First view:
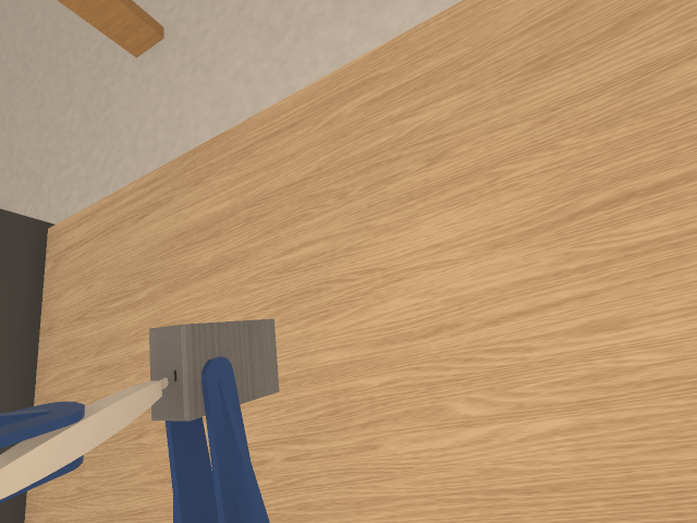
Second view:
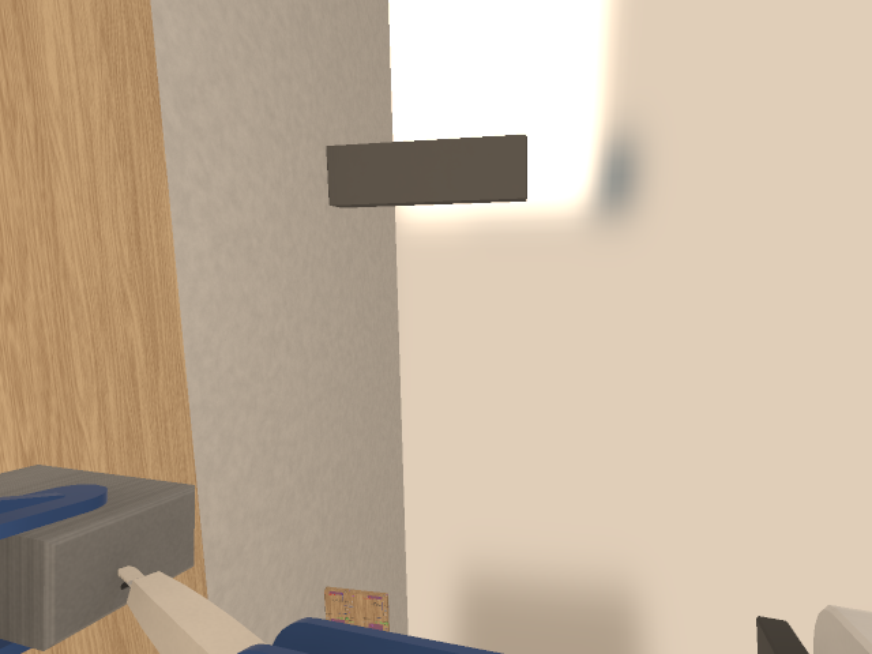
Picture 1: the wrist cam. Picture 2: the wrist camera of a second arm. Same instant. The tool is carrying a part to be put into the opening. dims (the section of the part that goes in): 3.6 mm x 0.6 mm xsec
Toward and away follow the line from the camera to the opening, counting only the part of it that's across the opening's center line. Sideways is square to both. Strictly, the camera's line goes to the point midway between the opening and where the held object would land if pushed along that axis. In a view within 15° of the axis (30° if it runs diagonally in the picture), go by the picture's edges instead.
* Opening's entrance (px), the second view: [130, 582]
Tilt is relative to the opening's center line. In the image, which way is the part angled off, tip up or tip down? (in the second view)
Tip up
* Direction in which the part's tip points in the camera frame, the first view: [0.16, -0.06, 0.99]
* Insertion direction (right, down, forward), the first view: [0.45, 0.09, 0.89]
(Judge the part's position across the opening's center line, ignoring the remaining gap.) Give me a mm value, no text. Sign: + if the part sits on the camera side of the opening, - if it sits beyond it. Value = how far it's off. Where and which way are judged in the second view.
3.5
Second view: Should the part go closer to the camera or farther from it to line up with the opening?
Farther
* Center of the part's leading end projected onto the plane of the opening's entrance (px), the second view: [122, 568]
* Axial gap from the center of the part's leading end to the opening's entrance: 0.4 mm
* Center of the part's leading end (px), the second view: [123, 568]
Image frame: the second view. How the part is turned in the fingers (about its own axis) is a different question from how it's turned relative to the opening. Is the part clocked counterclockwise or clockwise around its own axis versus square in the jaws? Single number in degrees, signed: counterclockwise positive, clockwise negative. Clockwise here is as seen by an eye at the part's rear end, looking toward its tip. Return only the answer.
+6
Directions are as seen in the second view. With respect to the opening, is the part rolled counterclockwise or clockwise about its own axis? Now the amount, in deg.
Clockwise, 4°
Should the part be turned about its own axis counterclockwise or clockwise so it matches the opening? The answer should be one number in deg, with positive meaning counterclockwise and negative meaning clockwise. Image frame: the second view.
+4
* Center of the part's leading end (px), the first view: [167, 381]
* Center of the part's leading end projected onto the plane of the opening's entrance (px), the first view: [168, 381]
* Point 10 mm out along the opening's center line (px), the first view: [151, 380]
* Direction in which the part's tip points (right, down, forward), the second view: [-0.83, -0.28, 0.48]
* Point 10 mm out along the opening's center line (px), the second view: [168, 590]
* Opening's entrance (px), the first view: [175, 375]
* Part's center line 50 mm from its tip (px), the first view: [45, 452]
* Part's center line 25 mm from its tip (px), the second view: [200, 640]
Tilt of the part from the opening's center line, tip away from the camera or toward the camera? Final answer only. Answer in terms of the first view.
Away
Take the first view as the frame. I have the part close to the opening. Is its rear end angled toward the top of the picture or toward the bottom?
Bottom
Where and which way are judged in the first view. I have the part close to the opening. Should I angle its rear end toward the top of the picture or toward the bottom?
Top
